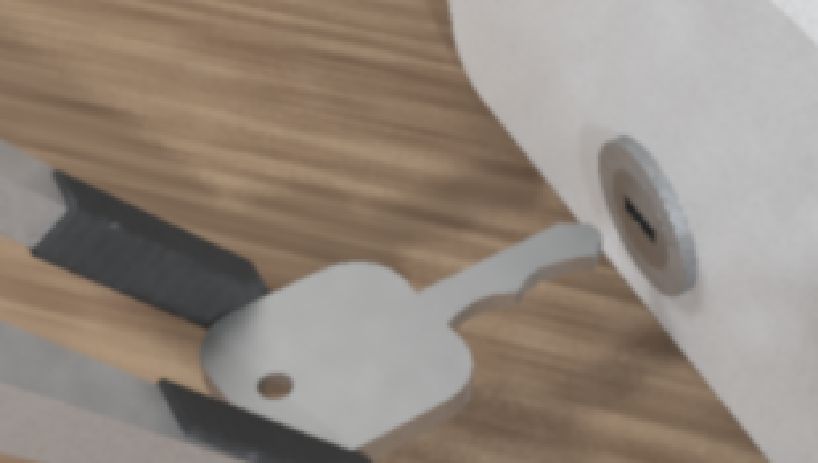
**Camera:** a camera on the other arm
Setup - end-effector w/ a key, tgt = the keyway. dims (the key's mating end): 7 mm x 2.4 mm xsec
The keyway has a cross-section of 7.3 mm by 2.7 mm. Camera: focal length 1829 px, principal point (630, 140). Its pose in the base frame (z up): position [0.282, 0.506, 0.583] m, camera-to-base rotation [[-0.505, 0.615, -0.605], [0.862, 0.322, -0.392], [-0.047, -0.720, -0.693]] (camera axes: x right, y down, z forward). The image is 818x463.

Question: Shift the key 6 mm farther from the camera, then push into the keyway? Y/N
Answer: No. That move goes the wrong way. Tilt the key's back end 10 deg farther from the camera, pivoting on its tip. Shift the key 6 mm closer to the camera. Then slide it straight in.
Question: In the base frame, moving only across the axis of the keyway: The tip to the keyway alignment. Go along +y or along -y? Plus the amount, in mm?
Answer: +y, 4 mm
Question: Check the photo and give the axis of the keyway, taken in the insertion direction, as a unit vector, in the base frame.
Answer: [-0.87, 0.49, 0.00]
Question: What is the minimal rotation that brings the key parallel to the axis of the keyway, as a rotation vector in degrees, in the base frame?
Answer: [3, 6, -8]
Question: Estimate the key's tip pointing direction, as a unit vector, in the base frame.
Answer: [-0.93, 0.36, -0.11]
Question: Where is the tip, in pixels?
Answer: (597, 236)
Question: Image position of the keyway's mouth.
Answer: (639, 219)
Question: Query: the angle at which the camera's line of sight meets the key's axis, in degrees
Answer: 63 deg
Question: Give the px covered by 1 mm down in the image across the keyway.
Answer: 8.4
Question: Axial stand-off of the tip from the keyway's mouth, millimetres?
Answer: 4 mm
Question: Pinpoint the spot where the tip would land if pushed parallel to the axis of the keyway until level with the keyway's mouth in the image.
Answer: (623, 224)
